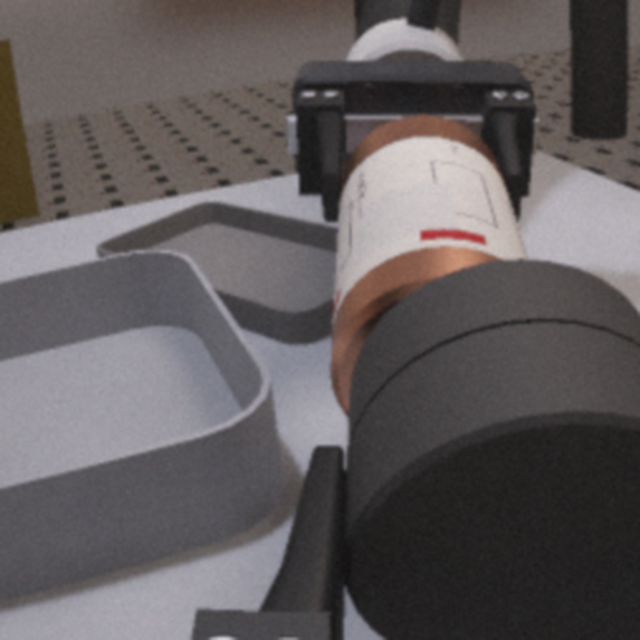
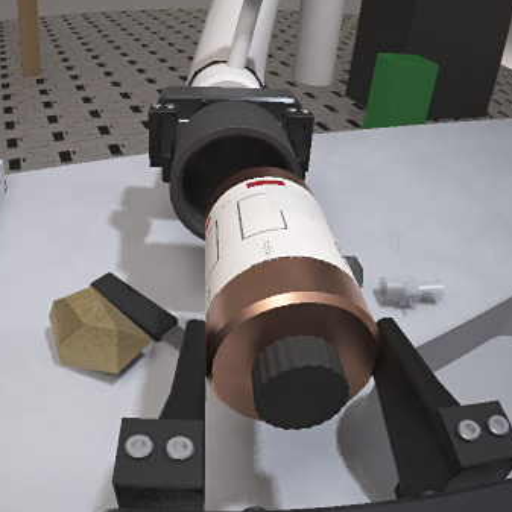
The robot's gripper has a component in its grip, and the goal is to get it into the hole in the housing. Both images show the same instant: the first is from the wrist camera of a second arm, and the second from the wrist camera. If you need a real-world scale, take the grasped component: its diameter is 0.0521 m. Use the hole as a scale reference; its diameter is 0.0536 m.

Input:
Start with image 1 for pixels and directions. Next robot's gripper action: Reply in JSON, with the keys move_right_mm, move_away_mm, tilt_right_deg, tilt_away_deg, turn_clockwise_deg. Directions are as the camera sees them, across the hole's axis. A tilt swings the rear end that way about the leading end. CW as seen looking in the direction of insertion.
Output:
{"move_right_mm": 12.3, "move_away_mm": -4.1, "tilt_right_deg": 0, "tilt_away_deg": 3, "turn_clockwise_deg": 0}

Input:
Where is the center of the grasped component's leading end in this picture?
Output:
(445, 379)

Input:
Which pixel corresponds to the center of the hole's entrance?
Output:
(506, 397)

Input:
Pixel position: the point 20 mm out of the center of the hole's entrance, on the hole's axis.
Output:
(494, 344)

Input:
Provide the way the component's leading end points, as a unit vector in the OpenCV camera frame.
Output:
[0.01, 0.54, -0.84]

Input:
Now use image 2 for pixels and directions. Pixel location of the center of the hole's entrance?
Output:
(236, 190)

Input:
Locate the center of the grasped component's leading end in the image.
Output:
(262, 218)

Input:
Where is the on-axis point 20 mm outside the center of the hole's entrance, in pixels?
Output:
(239, 210)

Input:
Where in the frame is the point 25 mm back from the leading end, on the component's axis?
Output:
(268, 244)

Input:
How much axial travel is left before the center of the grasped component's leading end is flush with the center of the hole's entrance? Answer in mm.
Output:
15.5 mm

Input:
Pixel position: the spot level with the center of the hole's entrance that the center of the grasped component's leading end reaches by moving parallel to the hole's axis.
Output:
(259, 203)

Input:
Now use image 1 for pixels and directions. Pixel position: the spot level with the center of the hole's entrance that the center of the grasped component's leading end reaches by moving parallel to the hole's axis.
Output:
(451, 423)
